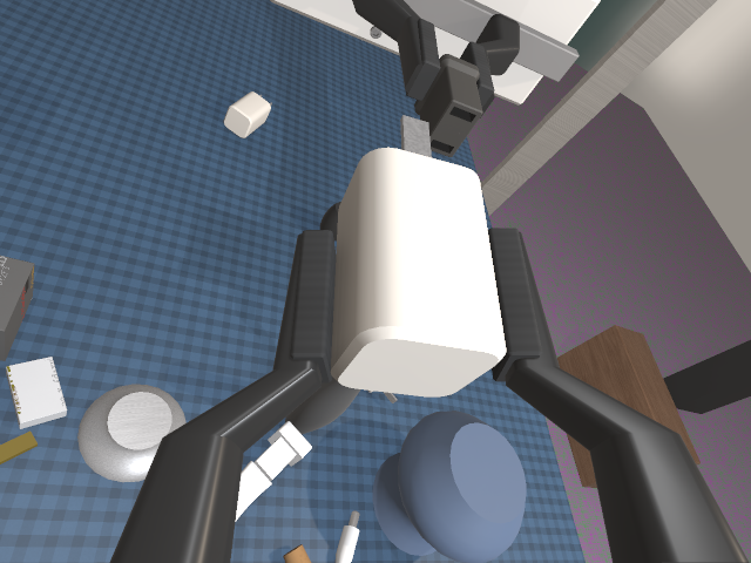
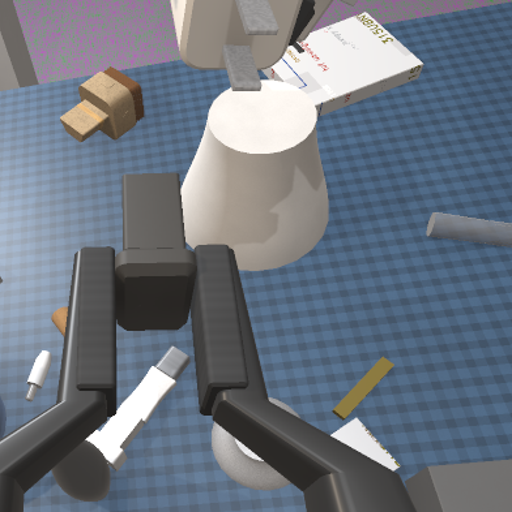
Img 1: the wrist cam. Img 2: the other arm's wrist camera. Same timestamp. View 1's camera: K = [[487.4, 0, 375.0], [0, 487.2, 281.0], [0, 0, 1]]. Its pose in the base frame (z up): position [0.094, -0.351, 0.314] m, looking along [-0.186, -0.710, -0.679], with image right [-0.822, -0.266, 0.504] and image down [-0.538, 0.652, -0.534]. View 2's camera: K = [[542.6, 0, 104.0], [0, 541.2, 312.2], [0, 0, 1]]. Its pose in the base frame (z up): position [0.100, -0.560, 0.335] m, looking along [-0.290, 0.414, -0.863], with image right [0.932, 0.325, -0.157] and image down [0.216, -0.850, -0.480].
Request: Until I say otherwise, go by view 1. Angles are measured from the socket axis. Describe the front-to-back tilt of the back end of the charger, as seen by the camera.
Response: Leaning away from the camera

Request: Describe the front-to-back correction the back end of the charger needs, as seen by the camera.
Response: Leaning toward the camera

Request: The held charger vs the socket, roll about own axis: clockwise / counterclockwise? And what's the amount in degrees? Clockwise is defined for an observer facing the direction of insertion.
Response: counterclockwise, 4 degrees

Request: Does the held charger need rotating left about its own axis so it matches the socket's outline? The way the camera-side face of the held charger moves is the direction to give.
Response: no

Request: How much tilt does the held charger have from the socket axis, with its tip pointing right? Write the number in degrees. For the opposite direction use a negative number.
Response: 1

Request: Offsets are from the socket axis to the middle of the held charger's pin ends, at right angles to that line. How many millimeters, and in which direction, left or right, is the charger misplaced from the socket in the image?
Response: 12.9 mm, left

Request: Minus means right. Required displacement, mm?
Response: -12.9 mm

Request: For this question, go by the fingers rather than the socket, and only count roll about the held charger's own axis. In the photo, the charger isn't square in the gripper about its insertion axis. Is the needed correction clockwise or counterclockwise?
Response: Counterclockwise

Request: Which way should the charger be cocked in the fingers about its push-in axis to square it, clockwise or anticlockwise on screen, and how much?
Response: anticlockwise, 20°

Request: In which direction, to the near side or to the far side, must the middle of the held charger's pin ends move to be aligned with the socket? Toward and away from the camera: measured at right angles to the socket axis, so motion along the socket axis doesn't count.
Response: far side

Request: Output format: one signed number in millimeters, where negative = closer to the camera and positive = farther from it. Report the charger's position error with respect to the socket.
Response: -22.4
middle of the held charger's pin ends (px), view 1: [403, 140]
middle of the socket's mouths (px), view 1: [451, 131]
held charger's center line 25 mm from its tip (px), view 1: [407, 223]
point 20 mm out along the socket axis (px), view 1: [458, 175]
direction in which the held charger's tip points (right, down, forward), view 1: [0.00, -0.85, 0.53]
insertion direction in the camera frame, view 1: [0.00, -0.81, 0.59]
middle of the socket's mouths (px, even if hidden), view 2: [149, 205]
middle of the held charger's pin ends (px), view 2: [254, 62]
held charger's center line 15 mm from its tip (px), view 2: [243, 25]
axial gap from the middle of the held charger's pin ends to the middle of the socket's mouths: 29.5 mm
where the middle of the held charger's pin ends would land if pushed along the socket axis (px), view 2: [277, 160]
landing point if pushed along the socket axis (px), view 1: [399, 71]

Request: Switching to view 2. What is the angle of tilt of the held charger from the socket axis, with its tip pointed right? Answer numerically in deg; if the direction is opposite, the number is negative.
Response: 2

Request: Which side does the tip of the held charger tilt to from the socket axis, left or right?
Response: right
